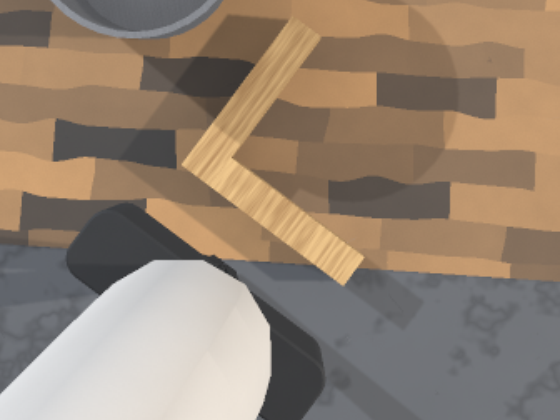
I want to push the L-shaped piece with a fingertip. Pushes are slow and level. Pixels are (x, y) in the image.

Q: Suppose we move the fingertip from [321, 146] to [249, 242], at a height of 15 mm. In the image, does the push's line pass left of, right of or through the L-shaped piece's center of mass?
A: Right of it

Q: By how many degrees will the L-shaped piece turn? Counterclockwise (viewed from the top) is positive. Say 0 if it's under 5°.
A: -15
